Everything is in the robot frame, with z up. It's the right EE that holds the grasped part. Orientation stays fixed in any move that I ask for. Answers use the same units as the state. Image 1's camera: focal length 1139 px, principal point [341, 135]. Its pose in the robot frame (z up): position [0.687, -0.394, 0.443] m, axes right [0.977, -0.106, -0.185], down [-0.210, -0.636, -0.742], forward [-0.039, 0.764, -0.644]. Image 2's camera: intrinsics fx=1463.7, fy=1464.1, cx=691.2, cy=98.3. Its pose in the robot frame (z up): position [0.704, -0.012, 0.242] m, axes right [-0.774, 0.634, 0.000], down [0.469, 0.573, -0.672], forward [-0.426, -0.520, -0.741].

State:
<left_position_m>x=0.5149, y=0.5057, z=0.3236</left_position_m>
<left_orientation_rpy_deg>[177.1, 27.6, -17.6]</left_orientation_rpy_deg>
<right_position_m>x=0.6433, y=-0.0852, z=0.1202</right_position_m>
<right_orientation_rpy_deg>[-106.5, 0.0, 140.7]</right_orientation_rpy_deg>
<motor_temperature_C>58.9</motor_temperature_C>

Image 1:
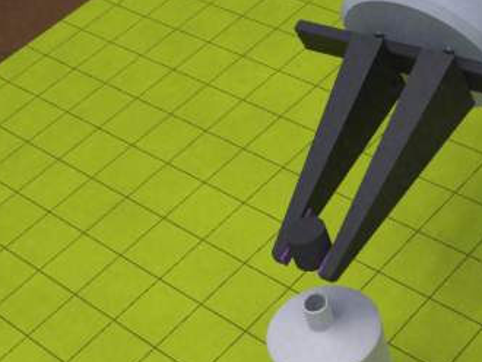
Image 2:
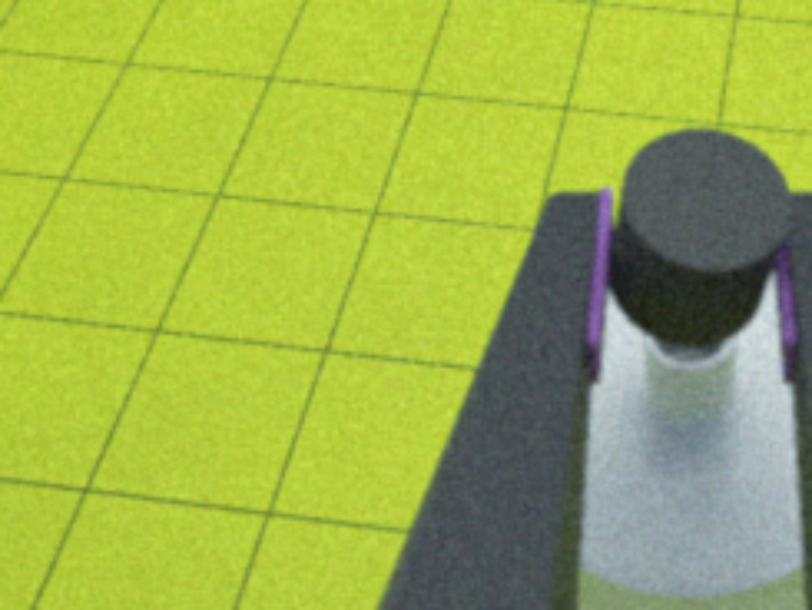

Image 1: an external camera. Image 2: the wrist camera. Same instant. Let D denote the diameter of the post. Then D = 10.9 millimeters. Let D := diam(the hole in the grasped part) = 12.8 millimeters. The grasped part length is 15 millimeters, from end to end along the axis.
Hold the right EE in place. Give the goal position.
x=0.6433, y=-0.0852, z=0.1202
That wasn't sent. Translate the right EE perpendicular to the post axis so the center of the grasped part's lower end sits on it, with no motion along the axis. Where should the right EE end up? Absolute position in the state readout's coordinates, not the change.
x=0.6386, y=-0.0903, z=0.1202
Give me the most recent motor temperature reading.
58.9 C
